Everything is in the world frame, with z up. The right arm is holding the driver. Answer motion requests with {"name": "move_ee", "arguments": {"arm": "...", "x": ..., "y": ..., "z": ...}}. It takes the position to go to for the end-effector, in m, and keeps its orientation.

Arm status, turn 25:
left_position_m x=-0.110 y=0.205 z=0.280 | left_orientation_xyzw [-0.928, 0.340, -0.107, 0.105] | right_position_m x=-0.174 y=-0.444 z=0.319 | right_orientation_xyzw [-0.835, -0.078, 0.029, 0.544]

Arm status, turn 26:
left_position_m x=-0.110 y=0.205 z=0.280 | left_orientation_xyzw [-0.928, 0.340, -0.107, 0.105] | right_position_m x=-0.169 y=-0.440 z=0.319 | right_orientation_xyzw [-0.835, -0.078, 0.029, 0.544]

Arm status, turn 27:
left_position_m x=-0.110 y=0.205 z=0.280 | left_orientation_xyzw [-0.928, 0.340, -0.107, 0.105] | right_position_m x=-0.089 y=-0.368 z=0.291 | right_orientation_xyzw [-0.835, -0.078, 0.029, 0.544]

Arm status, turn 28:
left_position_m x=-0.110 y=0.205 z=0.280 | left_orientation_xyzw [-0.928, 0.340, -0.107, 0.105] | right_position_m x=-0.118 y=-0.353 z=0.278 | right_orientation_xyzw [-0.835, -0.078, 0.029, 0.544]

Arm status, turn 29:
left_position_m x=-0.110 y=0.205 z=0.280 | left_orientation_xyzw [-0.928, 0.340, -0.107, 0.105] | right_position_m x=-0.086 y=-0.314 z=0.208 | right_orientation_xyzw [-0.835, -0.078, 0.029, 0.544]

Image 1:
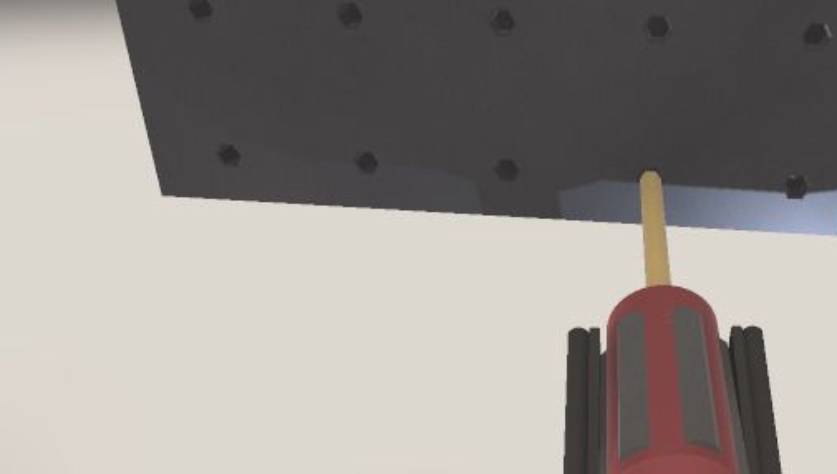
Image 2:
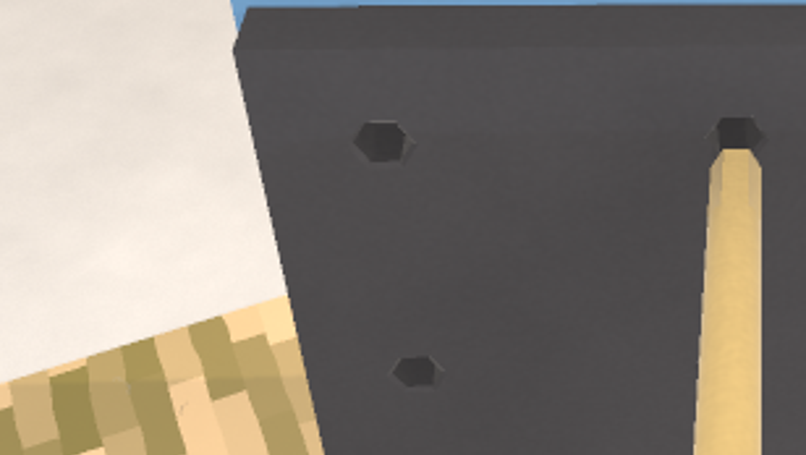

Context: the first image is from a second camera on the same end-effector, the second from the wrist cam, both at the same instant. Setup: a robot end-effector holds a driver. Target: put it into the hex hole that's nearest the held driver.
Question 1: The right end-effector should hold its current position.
{"name": "move_ee", "arguments": {"arm": "right", "x": -0.086, "y": -0.314, "z": 0.208}}
